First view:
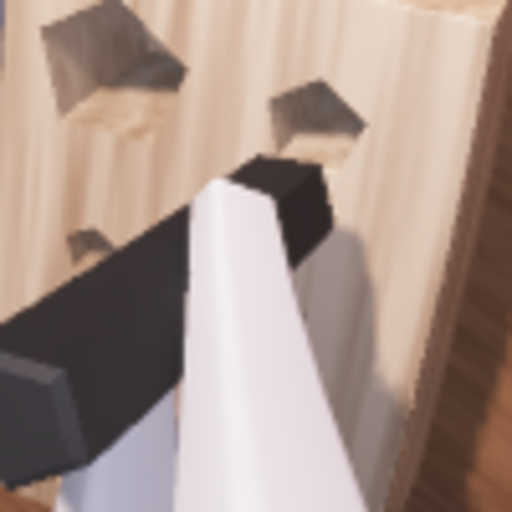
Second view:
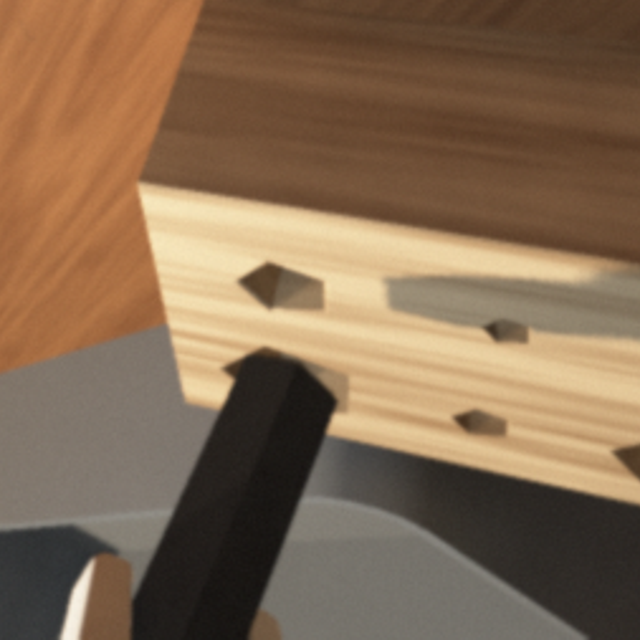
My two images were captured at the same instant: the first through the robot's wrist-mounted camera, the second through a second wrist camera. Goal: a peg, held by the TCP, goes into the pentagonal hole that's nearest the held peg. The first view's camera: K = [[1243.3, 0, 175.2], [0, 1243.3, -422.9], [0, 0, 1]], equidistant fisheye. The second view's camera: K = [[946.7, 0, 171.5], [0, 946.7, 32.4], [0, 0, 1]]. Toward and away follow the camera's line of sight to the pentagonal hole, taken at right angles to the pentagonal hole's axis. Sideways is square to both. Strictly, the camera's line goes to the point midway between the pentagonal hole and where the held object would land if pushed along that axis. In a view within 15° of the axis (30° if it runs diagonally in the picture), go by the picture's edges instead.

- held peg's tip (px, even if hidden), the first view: (288, 199)
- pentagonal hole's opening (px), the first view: (313, 128)
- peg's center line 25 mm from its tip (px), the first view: (206, 268)
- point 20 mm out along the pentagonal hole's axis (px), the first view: (254, 202)
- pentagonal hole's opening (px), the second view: (285, 290)
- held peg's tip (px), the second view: (291, 376)
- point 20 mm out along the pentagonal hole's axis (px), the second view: (254, 436)
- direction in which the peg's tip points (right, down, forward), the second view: [0.45, -0.67, 0.60]
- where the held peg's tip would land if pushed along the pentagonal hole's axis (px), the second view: (308, 289)
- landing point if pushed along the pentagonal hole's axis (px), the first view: (322, 154)
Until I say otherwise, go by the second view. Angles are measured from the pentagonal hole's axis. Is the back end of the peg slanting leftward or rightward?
It slants leftward.
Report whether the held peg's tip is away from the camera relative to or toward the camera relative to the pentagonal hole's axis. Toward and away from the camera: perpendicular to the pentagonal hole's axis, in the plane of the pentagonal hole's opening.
toward
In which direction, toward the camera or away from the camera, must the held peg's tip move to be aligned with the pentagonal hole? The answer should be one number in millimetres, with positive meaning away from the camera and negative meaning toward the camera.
1.9
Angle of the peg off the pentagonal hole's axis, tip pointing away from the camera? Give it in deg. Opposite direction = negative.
-2
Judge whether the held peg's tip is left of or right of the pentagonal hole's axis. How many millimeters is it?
right, 3.0 mm
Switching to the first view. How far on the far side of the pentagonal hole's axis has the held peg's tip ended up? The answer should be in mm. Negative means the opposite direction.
2.3
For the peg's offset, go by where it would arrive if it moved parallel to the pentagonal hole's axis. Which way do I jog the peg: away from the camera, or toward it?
toward
